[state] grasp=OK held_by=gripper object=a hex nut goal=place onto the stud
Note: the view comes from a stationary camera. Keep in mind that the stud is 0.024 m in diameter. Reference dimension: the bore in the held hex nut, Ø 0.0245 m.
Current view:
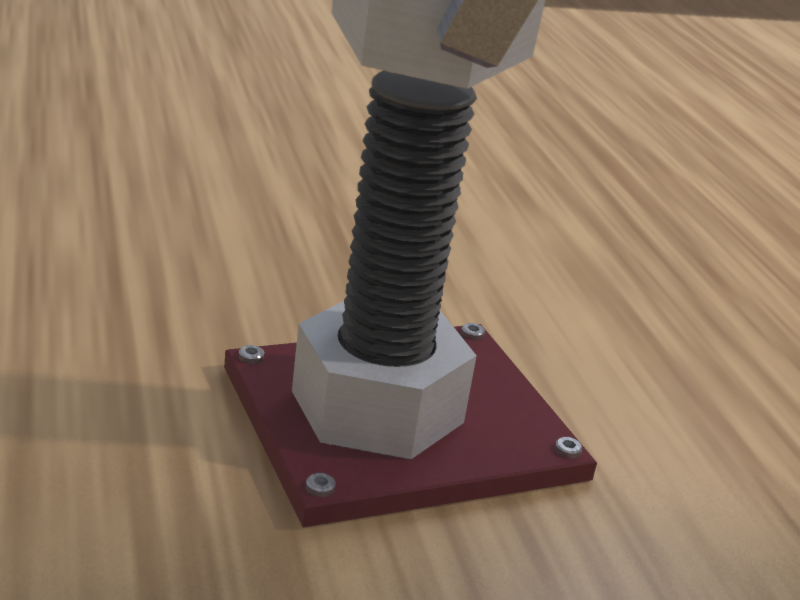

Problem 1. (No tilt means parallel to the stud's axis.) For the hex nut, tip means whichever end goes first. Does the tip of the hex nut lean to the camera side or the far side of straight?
It leans to the far side, by 11°.
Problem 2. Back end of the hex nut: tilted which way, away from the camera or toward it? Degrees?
Toward the camera, 11°
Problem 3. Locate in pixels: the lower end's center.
(431, 36)
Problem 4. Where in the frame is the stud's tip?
(424, 84)
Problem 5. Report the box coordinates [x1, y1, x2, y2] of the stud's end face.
[375, 67, 473, 102]
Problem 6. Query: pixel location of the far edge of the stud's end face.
(426, 68)
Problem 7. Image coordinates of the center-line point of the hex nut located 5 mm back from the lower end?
(434, 14)
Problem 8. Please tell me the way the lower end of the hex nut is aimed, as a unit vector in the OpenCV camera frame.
[-0.13, 0.76, 0.64]
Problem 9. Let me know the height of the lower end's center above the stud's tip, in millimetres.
10.9
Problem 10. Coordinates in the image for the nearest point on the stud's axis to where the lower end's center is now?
(431, 36)
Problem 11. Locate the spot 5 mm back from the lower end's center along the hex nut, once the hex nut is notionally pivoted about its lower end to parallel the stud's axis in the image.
(434, 13)
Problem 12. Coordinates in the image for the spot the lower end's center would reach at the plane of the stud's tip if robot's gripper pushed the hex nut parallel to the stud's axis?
(424, 84)
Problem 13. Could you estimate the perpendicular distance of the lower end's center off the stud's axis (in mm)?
0.0
